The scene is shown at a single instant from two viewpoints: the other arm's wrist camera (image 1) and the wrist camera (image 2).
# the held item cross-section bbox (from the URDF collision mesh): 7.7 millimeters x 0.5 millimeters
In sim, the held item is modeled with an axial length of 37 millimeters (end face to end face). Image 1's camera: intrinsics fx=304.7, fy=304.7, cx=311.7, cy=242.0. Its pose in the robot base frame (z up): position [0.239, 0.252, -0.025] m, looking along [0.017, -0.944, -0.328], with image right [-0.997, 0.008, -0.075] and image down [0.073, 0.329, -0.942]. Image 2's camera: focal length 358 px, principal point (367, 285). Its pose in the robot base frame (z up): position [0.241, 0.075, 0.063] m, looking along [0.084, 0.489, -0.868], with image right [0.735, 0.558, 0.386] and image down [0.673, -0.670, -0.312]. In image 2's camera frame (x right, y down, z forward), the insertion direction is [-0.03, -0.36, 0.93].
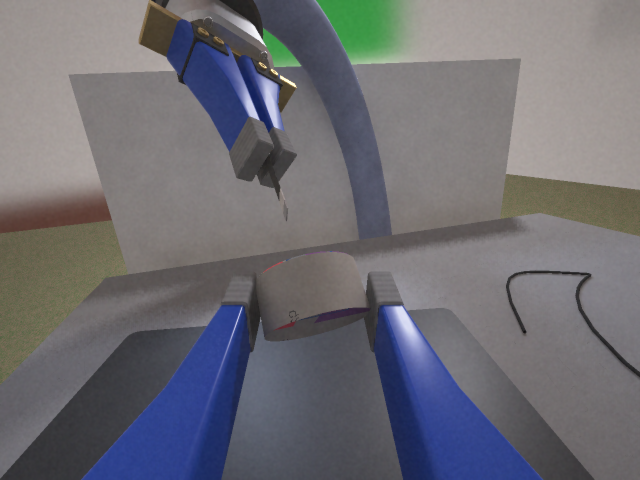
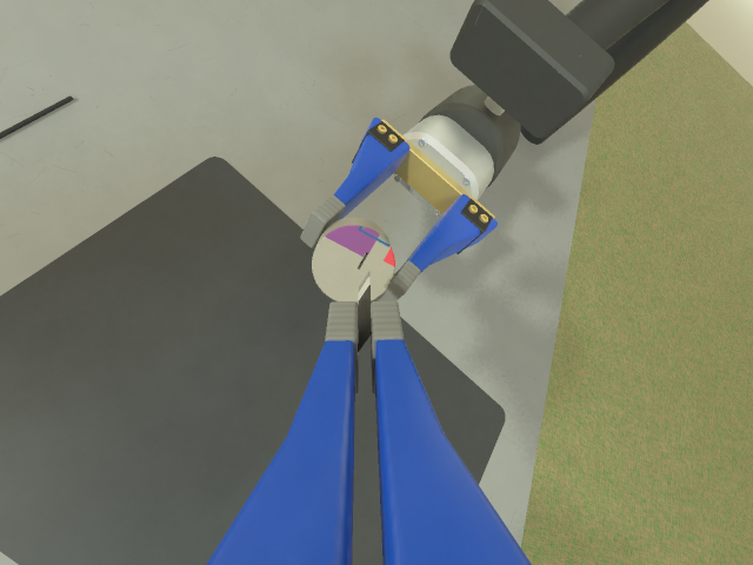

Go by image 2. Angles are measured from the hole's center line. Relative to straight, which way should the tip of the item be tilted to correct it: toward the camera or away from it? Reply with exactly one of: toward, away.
away

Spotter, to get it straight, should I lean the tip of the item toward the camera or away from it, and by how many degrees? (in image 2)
Away from the camera, 8°

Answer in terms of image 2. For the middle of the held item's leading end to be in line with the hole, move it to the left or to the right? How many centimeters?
Left, 0.01 cm

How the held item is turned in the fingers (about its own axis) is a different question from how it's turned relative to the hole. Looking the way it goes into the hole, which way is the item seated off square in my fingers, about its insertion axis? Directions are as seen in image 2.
Clockwise

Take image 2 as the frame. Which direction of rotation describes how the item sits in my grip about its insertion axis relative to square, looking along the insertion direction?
Clockwise

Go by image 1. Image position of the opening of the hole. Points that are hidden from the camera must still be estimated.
(300, 270)

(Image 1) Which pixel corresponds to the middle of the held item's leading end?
(287, 214)

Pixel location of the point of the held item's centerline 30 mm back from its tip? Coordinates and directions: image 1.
(268, 161)

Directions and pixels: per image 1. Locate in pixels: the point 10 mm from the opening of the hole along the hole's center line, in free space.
(294, 244)

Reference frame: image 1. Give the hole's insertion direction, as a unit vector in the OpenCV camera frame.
[0.24, 0.88, -0.42]

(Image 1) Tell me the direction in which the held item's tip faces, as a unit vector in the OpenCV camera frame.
[0.31, 0.80, -0.51]

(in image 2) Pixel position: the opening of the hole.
(363, 261)

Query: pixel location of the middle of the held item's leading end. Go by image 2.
(364, 279)

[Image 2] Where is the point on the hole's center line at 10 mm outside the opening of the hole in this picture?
(363, 268)

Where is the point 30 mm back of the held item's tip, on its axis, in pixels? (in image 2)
(364, 327)

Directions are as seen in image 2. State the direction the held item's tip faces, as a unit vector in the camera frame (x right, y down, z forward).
[-0.01, -0.49, 0.87]

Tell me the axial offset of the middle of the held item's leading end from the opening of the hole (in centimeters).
2.27 cm

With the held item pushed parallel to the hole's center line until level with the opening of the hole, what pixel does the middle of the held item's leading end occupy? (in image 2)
(363, 261)

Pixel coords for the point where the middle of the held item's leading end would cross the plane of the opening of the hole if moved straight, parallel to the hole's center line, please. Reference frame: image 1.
(300, 270)

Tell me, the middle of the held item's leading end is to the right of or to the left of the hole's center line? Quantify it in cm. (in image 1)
Left, 0.01 cm
